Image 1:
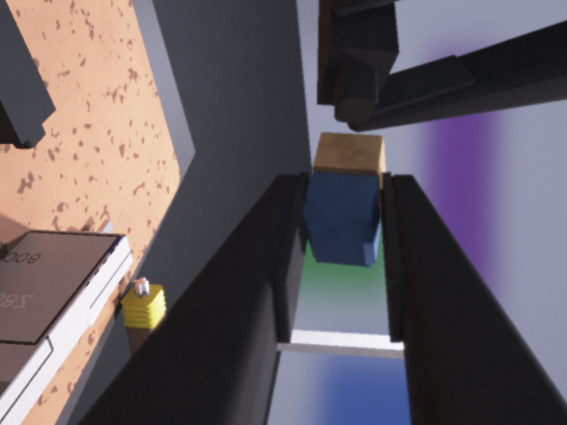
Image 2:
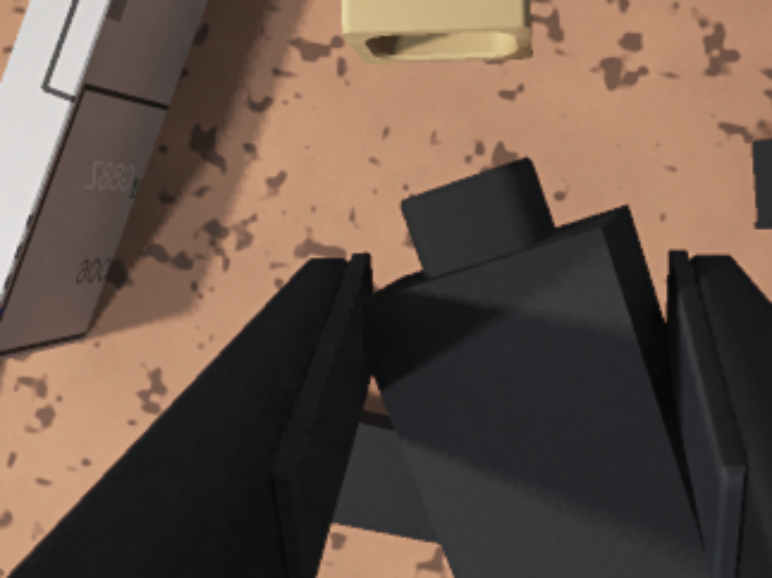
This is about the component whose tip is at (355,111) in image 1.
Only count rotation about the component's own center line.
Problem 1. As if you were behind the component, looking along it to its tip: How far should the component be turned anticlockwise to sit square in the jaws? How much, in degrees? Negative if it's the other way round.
-15

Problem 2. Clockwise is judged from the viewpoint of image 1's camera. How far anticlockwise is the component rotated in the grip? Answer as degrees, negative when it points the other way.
-15

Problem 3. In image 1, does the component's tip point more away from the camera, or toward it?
Toward

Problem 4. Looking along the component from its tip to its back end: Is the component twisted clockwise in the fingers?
Yes

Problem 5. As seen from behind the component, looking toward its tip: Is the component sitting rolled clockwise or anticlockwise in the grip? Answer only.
Anticlockwise
